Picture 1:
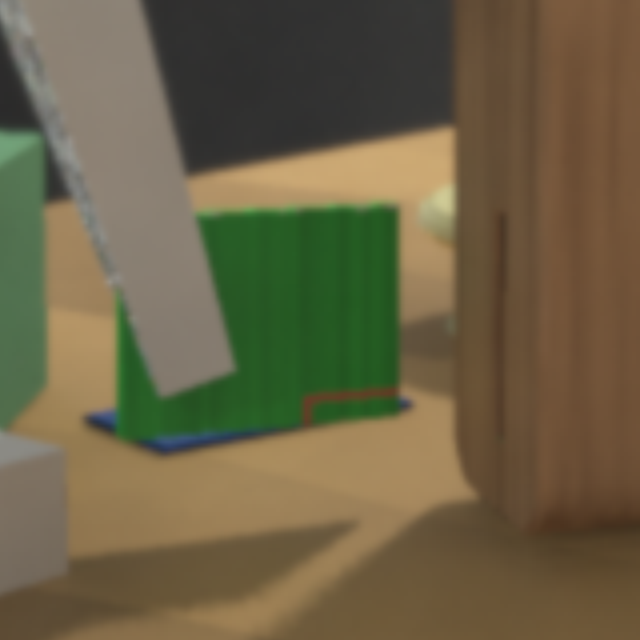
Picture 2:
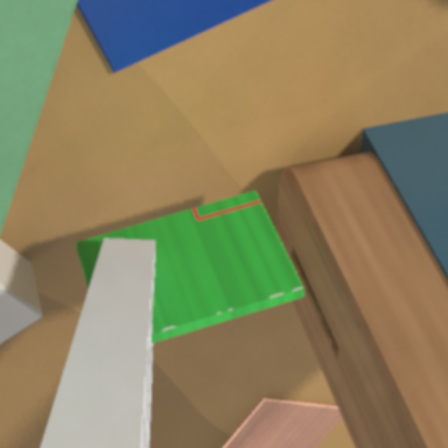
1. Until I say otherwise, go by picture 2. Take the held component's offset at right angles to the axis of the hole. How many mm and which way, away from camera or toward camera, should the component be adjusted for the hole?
11.5 mm away from the camera.
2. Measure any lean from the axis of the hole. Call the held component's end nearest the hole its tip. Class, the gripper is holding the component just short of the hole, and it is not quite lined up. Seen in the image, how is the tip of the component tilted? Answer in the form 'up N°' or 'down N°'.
up 5°
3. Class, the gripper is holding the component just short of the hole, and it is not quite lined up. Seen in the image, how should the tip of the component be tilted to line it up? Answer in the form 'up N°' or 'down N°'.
down 5°
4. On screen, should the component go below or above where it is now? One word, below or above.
below
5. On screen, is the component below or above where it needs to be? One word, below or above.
above
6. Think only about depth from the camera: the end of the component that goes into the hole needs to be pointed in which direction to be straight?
Away from the camera
